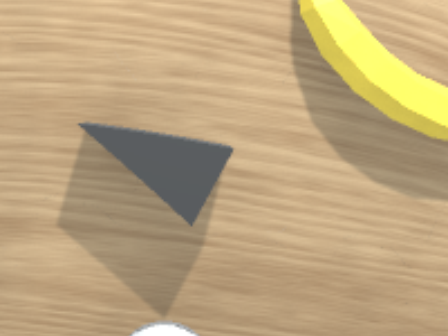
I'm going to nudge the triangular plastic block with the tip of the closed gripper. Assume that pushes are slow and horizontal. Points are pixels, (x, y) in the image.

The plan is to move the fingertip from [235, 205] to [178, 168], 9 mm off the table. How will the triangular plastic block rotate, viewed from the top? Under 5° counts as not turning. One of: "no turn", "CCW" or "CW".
no turn
